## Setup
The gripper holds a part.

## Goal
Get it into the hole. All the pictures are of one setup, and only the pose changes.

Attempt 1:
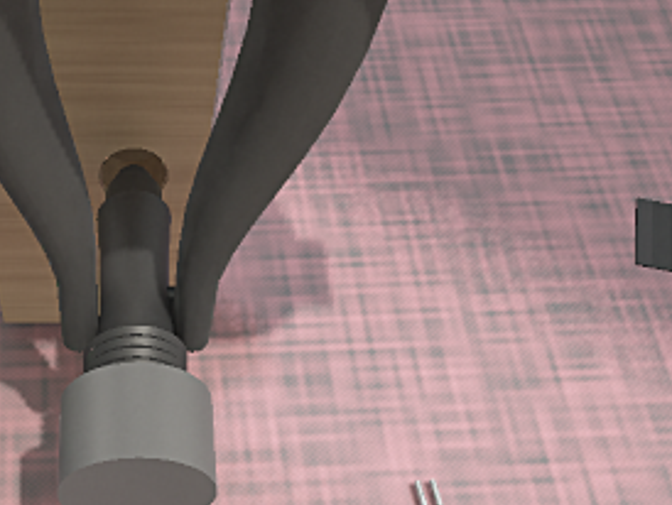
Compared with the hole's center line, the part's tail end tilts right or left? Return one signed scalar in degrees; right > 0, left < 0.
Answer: 0
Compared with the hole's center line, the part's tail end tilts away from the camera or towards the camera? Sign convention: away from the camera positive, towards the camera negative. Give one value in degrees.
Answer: 0
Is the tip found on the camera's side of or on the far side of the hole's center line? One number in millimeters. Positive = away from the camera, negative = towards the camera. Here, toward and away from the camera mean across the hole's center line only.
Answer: 0.0

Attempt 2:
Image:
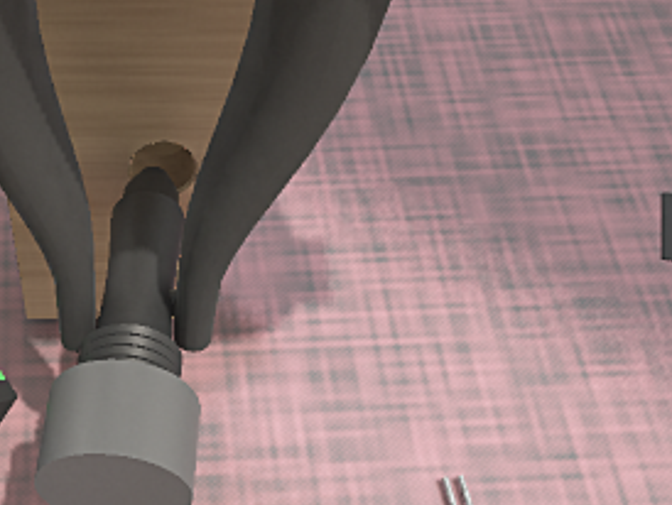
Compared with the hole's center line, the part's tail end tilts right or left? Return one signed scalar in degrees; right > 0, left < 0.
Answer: -7
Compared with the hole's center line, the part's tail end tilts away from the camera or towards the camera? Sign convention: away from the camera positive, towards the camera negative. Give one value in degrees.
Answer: -1
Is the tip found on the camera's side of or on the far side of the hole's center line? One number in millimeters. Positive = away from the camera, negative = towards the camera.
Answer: 1.5

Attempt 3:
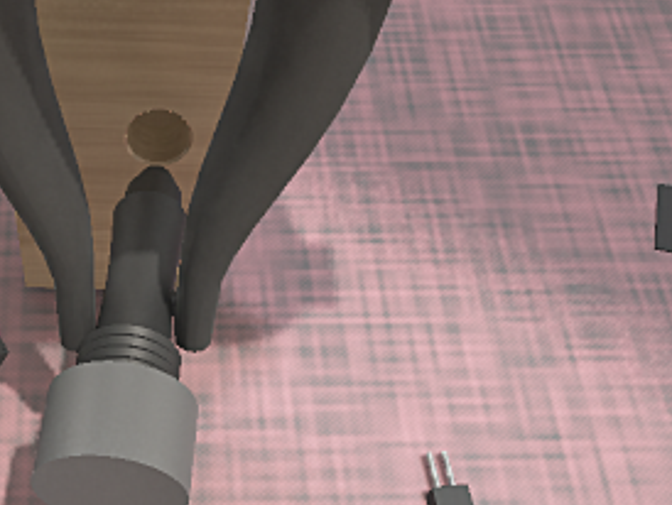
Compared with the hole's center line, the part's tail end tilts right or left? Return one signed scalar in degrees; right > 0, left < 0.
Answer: -5
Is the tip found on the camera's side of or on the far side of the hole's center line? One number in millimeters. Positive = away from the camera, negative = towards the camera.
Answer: 0.6

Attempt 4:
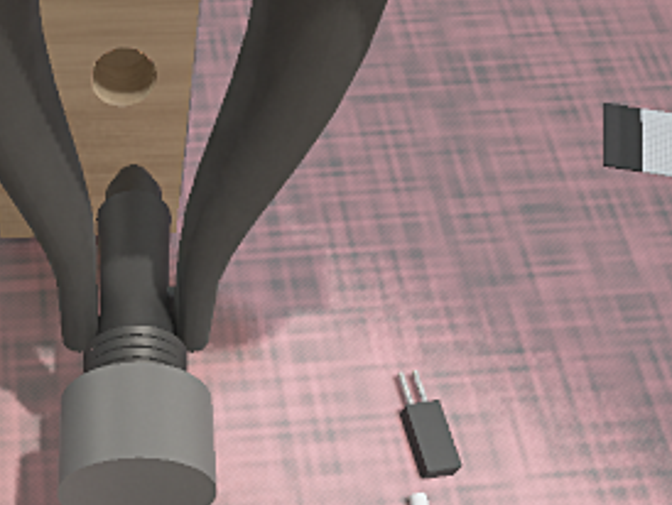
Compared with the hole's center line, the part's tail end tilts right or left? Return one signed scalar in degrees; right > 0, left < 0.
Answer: -2
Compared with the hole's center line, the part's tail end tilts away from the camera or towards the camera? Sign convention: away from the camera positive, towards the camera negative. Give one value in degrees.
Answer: -2
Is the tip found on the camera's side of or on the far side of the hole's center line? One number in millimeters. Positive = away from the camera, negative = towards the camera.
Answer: 1.4

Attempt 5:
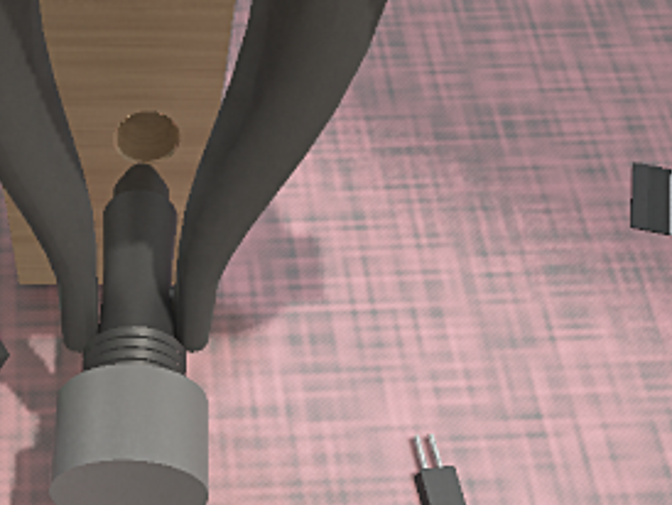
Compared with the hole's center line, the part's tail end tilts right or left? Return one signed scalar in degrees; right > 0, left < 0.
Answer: -2
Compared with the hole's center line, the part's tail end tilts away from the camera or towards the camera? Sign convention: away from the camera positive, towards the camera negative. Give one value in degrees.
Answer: -1
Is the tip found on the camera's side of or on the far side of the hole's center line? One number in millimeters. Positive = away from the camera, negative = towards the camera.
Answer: -3.0

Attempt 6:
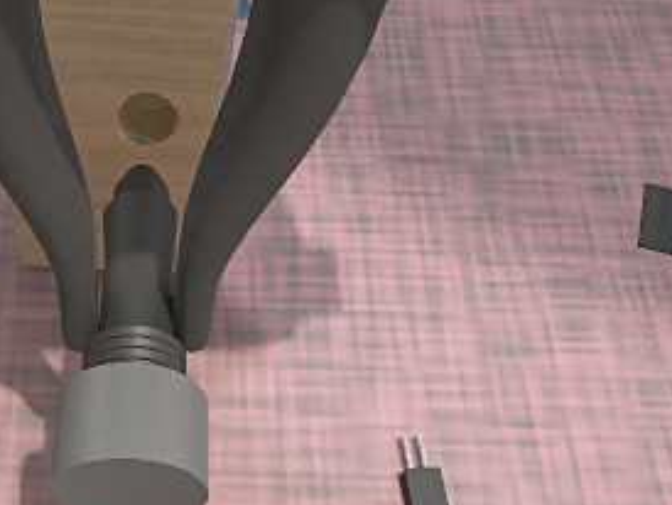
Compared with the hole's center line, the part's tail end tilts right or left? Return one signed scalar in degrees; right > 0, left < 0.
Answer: 2
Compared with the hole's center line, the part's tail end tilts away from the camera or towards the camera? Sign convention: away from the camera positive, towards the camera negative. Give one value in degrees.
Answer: 0
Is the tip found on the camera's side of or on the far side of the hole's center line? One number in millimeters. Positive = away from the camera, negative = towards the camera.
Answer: -2.7

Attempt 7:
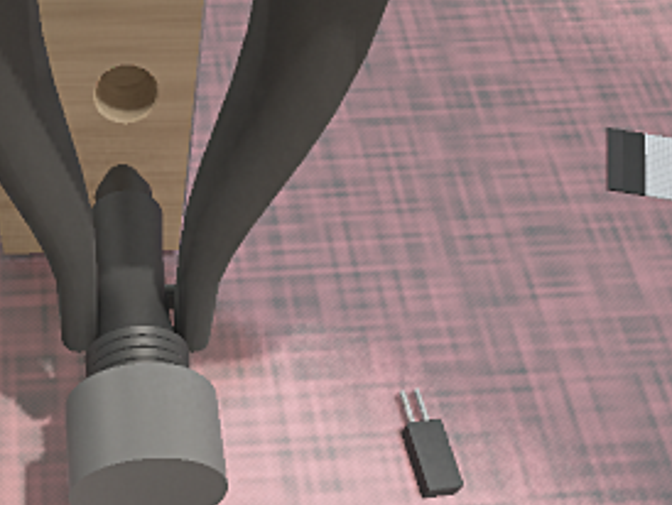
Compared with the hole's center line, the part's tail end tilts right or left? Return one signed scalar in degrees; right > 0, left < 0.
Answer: 2
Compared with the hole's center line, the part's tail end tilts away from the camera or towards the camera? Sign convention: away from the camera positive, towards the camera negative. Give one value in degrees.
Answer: 0
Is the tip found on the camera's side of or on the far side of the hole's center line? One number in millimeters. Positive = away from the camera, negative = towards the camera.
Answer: -0.2

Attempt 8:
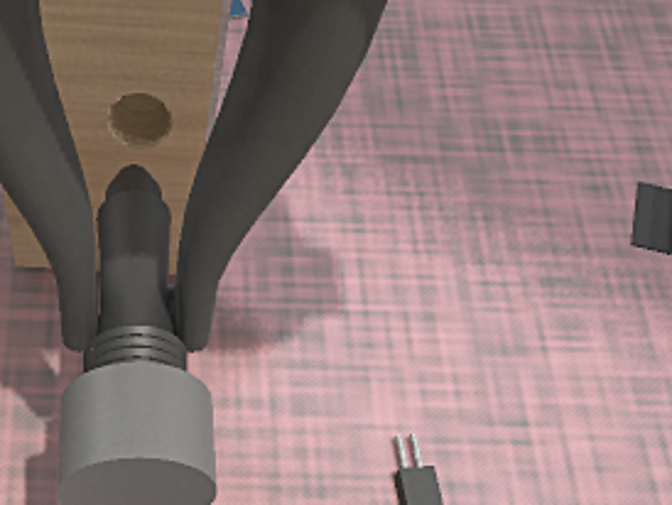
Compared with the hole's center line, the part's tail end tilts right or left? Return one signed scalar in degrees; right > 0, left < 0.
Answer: 4
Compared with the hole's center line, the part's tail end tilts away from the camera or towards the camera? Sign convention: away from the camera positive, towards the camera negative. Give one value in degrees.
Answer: 0
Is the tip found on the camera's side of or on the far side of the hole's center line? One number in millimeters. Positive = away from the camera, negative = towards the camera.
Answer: -2.5
